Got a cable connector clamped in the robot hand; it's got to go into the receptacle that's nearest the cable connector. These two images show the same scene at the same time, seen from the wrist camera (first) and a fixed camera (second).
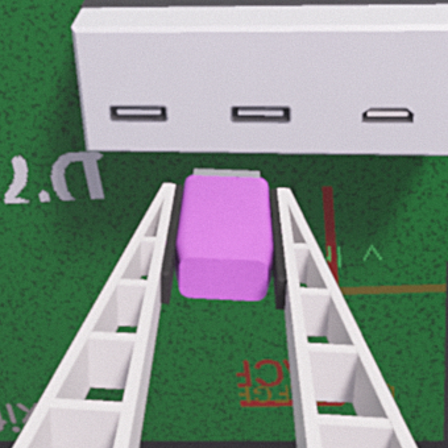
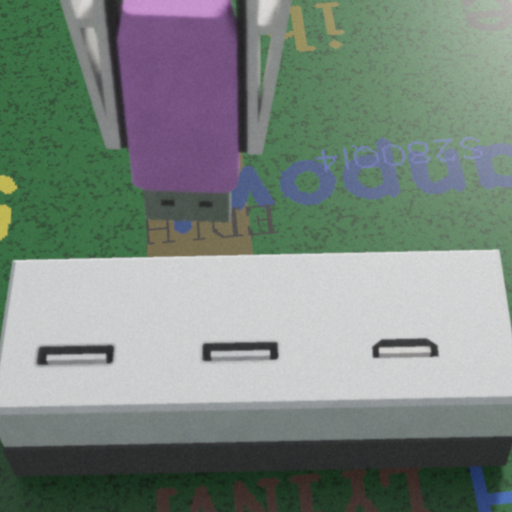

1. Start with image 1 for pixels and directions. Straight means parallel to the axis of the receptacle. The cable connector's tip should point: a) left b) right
b
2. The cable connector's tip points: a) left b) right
a
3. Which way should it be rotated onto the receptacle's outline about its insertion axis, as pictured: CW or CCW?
CCW
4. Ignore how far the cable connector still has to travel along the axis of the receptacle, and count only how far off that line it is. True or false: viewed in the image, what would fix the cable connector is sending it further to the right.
True
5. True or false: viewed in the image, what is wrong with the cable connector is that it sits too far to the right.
False
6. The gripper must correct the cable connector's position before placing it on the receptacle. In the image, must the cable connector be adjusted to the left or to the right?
To the right
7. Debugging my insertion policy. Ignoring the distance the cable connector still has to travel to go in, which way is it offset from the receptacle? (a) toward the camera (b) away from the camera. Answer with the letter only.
a
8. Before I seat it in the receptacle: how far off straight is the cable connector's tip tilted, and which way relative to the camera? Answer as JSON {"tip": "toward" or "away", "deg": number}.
{"tip": "away", "deg": 9}
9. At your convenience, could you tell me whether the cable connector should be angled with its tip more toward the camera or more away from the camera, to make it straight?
Toward
